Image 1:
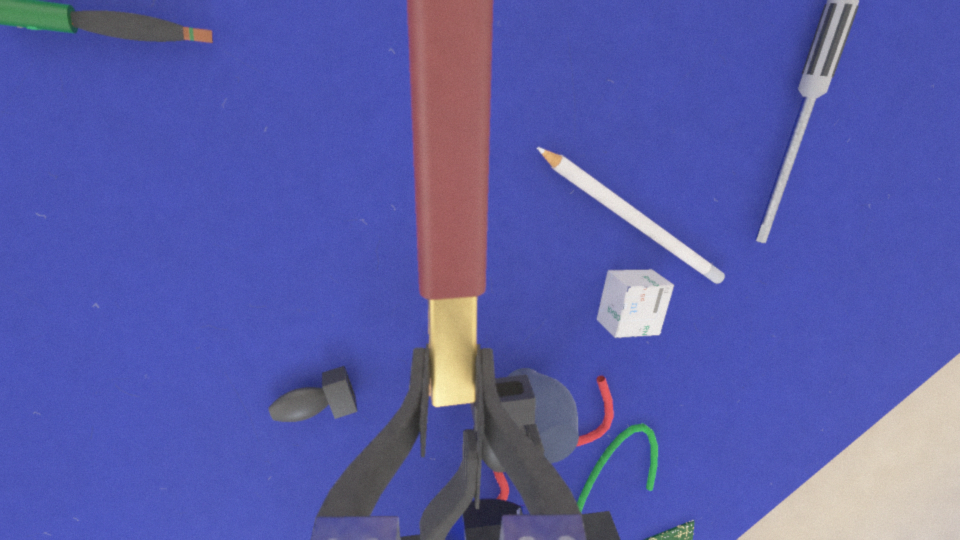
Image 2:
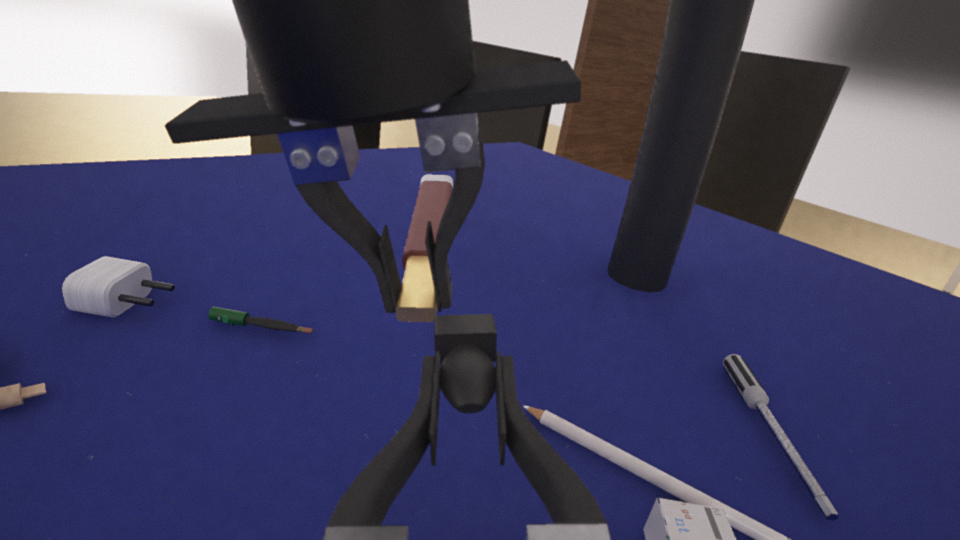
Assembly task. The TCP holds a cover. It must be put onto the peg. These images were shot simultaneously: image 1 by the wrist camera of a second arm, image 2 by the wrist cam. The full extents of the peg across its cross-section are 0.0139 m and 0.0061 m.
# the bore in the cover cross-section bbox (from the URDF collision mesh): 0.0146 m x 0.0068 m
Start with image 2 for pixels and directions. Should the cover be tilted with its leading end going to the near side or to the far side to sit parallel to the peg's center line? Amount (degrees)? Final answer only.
far side, 1°
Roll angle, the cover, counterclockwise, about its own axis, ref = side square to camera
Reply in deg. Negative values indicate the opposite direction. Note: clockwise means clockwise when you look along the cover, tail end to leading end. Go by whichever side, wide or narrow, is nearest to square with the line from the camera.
-4
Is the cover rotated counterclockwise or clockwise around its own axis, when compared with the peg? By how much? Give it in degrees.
counterclockwise, 2°
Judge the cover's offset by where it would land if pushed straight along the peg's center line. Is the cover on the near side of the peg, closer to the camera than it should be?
No
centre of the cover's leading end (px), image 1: [501, 389]
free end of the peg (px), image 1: [453, 398]
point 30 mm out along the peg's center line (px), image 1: [453, 465]
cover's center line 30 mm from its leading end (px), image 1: [502, 452]
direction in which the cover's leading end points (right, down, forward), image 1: [-0.03, -0.87, -0.48]
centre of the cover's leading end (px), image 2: [464, 329]
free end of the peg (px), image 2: [416, 314]
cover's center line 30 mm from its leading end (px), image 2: [468, 388]
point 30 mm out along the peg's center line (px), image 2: [407, 370]
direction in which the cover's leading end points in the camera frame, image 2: [-0.07, -0.49, 0.87]
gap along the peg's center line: 2.3 mm
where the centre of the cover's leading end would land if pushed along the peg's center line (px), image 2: [464, 325]
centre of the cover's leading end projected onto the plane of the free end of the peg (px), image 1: [502, 384]
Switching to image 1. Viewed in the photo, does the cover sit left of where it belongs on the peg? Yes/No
No
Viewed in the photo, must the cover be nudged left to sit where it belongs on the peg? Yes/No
Yes
